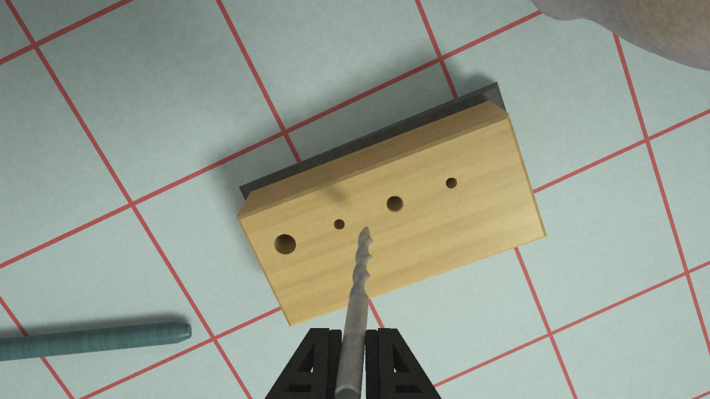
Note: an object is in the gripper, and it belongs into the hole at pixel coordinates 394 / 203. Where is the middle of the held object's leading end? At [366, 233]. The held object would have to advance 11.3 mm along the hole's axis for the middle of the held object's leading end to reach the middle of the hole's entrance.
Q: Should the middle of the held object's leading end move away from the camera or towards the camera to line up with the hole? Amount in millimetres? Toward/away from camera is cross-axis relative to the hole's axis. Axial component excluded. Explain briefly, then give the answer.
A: Leading end at [366, 233], hole at [394, 203]
Gap along the axis ≈ 11.3 mm
Pushed straight in, it lands at [365, 218]
Its miss has a component of 11.3 px away from the camera
Scale that way ≈ 3.32 px/mm
Offset = 11.3 / 3.32 = 3.4 mm
=> 3.4 mm towards
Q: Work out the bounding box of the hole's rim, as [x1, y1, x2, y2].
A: [386, 196, 402, 211]
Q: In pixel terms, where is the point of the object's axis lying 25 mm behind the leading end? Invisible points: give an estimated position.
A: [361, 274]
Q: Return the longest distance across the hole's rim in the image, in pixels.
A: 16
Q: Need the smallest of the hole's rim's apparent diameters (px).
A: 15
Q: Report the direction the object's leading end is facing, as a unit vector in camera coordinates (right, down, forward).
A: [0.06, -0.31, 0.95]
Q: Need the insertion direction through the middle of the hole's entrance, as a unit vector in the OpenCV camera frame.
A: [0.00, -0.31, 0.95]
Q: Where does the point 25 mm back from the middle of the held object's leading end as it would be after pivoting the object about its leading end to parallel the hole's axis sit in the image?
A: [368, 274]
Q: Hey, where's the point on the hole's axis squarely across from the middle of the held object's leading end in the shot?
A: [397, 217]
